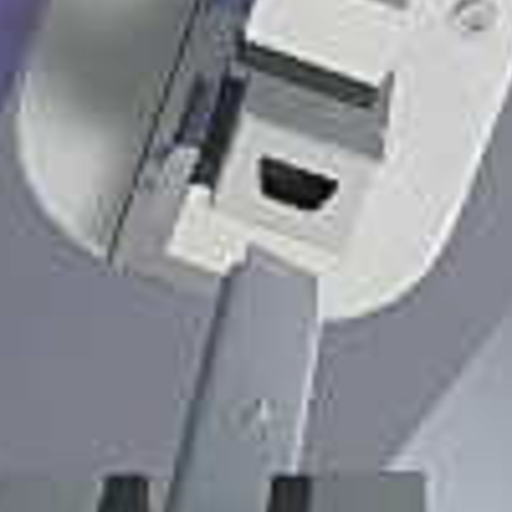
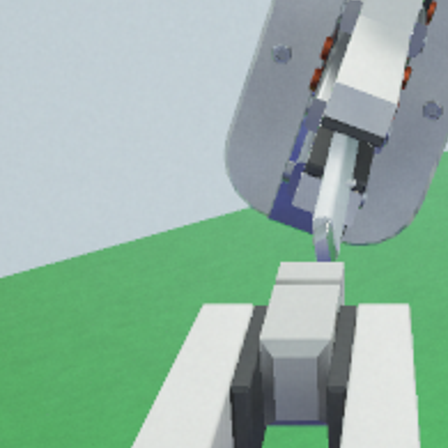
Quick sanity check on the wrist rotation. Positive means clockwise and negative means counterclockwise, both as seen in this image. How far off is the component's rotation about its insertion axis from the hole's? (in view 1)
8°
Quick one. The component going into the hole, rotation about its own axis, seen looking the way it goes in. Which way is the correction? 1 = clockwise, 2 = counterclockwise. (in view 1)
2
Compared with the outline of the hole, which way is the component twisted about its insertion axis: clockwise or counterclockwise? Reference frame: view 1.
It's twisted clockwise.
